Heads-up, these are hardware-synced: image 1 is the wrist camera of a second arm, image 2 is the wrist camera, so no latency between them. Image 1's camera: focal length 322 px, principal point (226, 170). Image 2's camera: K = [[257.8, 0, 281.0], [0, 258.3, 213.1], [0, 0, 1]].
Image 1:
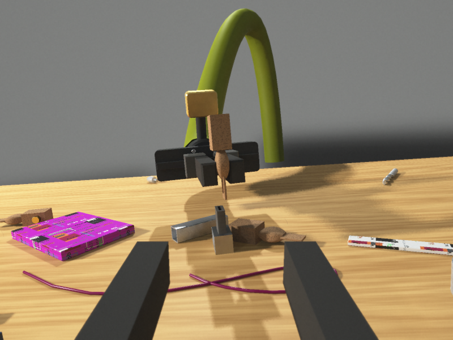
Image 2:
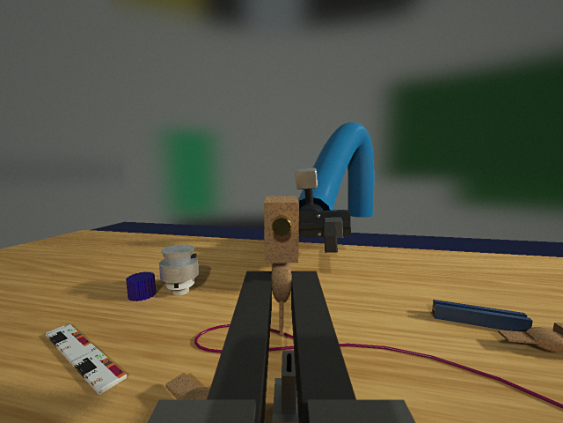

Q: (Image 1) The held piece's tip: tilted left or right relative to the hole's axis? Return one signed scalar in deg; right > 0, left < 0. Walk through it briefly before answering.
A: Tip at (225, 198)
50 mm back along its center line: (220, 141)
If it were straight, that would be at (220, 141)
The difference has a component of 0.5 px left
At about 1.17 px/mm, that's 0.5 / 1.17 = 0.4 mm
Its tail end leans asin(0.4 / 50) = 0° that way
So: 0
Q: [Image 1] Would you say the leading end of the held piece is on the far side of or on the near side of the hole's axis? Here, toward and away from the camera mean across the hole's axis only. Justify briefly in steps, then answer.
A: Image 1: tip at (225, 198), hole at (219, 208)
Image 2: tip at (281, 327), hole at (289, 362)
Let g be the gap along the axis, d the offset away from image 1's camera, and s the offset to the right in image 1
s ≈ 5.5 mm
In image 1 it looks 8.1 mm out along the axis: 0.96 g + 0.28 d = 8.1
In image 2 it looks 16.6 mm out along the axis: 0.77 g - 0.63 d + 0.06 s = 16.6
Solving: g = 11.8 mm, d = -11.4 mm
So: near side
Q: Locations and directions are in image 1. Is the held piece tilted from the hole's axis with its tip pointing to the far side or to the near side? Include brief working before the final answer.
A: If it were straight, the held piece would be seen about 75° from end-on
It's seen about 78° from end-on
Its tail end leans 78 - 75 = 3° to the far side, so its tip points to the near side
So: near side
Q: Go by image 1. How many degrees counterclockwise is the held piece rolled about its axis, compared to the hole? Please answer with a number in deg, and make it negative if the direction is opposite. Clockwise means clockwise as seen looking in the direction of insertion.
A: 2
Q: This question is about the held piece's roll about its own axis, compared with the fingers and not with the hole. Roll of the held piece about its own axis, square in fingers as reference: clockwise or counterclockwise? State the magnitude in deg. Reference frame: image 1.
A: 0 degrees
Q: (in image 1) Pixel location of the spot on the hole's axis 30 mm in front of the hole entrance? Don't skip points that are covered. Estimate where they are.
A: (217, 176)
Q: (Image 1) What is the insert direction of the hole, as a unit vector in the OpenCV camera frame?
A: [0.08, 0.98, 0.17]
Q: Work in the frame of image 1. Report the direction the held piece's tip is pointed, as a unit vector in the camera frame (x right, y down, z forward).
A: [0.08, 0.99, 0.12]
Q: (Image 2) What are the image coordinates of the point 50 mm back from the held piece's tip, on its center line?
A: (281, 242)
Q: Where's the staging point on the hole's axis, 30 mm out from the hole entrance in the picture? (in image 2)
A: (289, 308)
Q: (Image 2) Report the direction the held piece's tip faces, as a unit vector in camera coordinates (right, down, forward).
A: [0.00, 0.98, 0.21]
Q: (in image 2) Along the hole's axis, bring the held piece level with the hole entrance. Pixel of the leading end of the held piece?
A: (281, 346)
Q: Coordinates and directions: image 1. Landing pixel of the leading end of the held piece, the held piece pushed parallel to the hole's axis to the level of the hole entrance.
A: (226, 211)
